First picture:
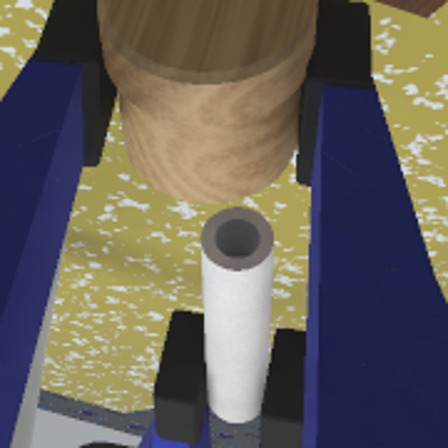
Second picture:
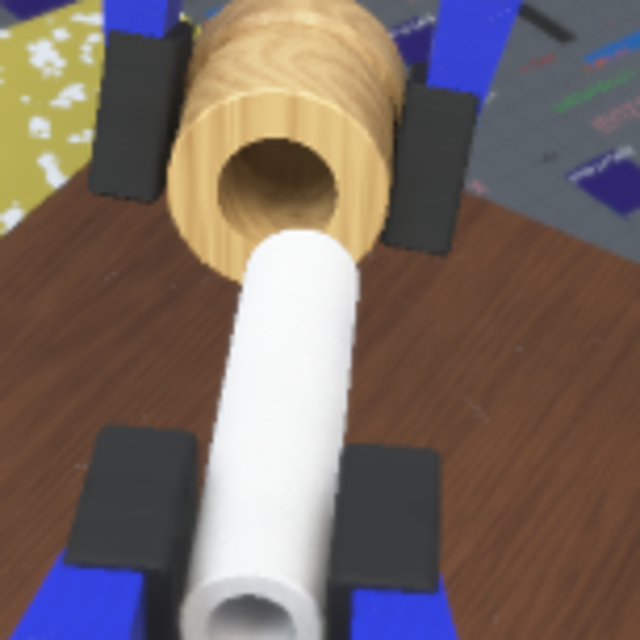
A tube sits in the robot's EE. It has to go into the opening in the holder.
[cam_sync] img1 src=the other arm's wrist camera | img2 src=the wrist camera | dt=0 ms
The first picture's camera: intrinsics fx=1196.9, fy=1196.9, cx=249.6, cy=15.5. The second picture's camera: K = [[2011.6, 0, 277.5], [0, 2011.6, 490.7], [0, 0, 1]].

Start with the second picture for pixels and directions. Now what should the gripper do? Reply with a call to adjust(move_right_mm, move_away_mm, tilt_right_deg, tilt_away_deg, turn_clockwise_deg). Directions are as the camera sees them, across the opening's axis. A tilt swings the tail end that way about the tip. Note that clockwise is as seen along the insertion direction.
adjust(-4.5, 3.1, 0, 0, 0)
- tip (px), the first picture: (237, 238)
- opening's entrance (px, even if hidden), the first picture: (211, 131)
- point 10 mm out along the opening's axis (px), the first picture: (212, 167)
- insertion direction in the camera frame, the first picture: [0.01, -0.66, -0.75]
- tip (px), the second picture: (301, 280)
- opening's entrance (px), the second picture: (277, 194)
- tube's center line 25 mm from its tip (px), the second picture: (284, 398)
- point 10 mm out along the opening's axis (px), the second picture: (270, 231)
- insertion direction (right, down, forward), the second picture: [0.08, -0.56, 0.82]
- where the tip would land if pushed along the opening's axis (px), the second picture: (316, 177)
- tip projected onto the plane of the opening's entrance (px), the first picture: (237, 148)
